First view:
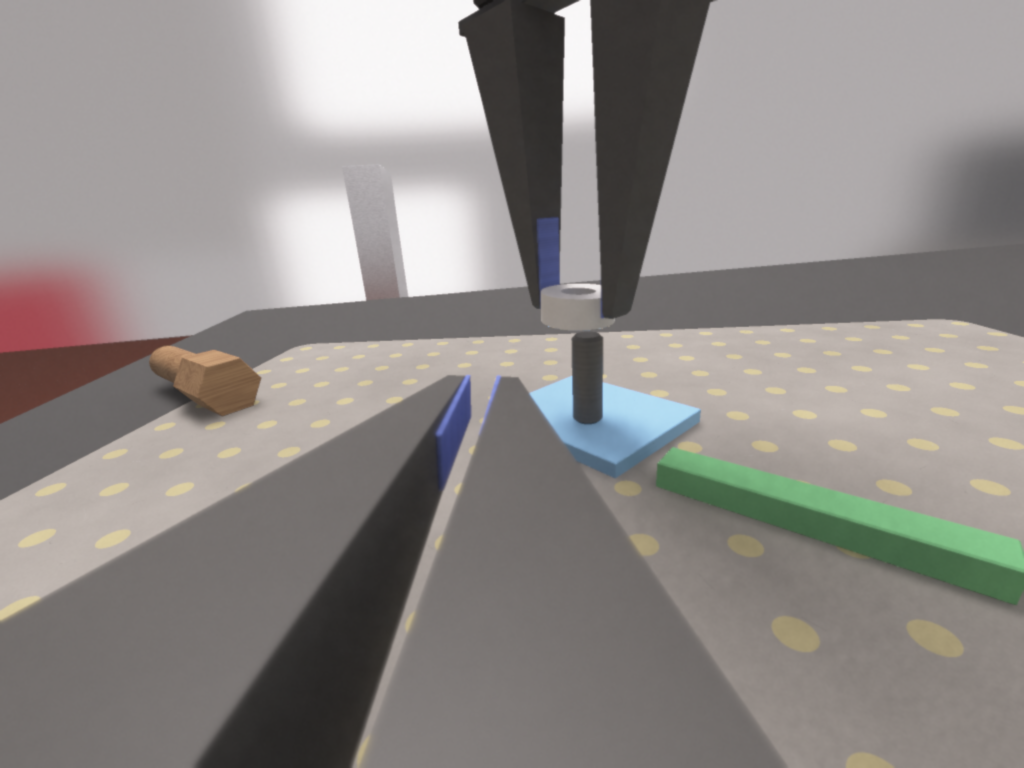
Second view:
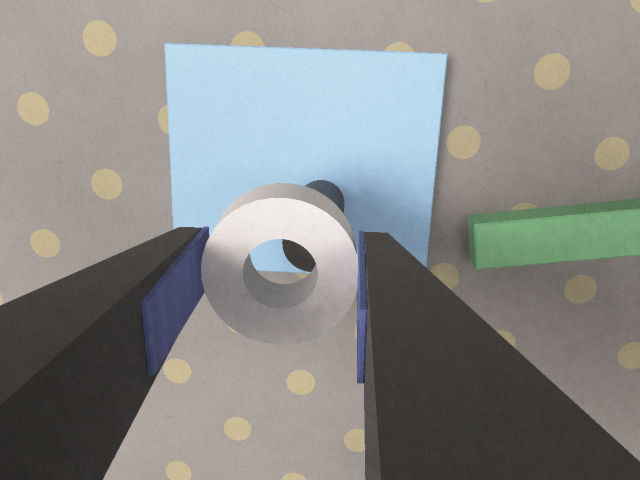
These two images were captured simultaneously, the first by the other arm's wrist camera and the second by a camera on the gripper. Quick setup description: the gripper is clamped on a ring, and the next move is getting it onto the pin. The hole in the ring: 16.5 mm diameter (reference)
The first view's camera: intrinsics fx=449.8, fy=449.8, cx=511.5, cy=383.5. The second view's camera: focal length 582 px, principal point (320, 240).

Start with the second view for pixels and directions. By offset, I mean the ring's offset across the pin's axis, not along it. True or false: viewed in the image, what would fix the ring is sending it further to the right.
True

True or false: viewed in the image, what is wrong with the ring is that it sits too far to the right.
False

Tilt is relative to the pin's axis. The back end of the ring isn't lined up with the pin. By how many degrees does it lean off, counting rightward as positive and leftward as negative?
+3°

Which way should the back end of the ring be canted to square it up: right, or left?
It should be canted left.

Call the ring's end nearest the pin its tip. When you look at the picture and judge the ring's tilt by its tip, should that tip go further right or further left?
The tip should go further right.
